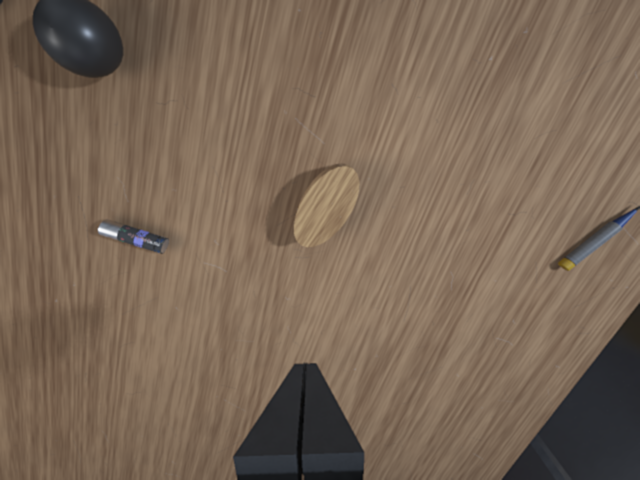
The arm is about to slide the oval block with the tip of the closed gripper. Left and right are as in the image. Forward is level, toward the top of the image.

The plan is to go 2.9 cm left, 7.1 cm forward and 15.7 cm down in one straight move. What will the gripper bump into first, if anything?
Nothing
